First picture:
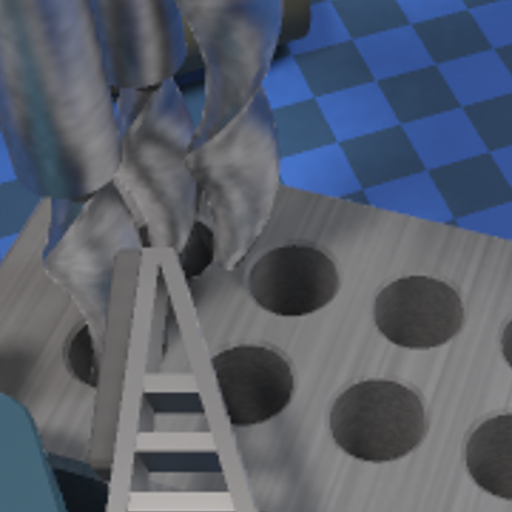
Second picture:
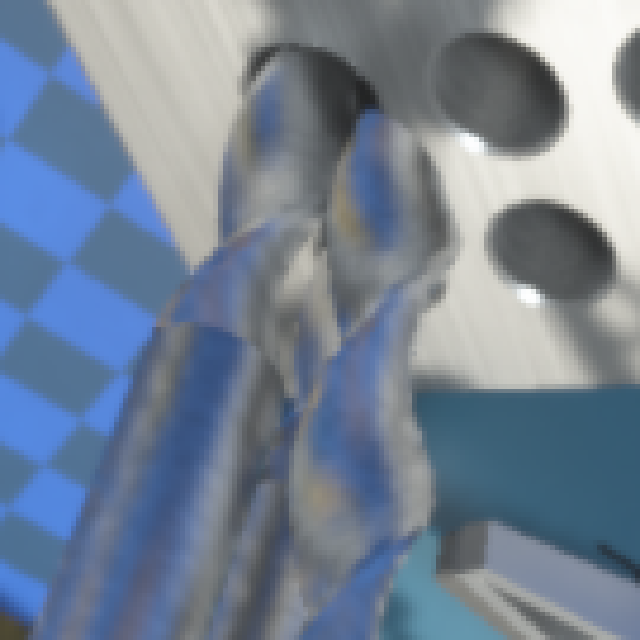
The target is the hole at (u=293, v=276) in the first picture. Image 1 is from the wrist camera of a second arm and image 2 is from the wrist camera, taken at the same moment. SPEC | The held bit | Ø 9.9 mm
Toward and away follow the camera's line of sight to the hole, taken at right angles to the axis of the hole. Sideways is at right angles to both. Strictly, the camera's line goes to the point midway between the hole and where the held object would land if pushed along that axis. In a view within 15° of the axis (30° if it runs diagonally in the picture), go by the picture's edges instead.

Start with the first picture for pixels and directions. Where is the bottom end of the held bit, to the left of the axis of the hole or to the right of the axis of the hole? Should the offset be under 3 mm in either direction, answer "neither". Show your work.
Leading end at (233, 233), hole at (293, 276)
Gap along the axis ≈ 6.3 mm
Pushed straight in, it lands at (237, 268)
Its miss has a component of 54.3 px to the left
Scale that way ≈ 8.86 px/mm
Offset = 54.3 / 8.86 = 6.1 mm
=> Left
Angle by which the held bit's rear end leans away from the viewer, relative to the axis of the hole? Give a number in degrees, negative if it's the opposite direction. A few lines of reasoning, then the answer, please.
If it were straight, the held bit would be seen about 40° from end-on
It's seen about 34° from end-on
Its rear end leans 40 - 34 = 6° toward the viewer, so its leading end points away from the viewer
=> -6
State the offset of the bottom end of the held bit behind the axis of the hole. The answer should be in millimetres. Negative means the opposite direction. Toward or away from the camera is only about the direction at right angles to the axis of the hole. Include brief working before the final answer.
The first picture: leading end at (233, 233), hole at (293, 276)
The second picture: leading end at (404, 162), hole at (497, 97)
Let g be the gap along the axis, d the offset away from the first picture's camera, and s the offset to the right in the first picture
s ≈ -6.1 mm
In the first picture it looks 5.4 mm out along the axis: 0.62 g + 0.79 d + 0.02 s = 5.4
In the second picture it looks 7.0 mm out along the axis: 0.63 g - 0.43 d - 0.65 s = 7.0
Solving: g = 6.2 mm, d = 2.1 mm
=> 2.1
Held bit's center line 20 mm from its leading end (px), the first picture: (230, 120)
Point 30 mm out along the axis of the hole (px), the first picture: (278, 87)
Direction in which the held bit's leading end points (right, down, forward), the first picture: [-0.12, 0.56, 0.82]
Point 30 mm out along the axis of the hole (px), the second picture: (417, 369)
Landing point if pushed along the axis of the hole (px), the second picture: (420, 110)
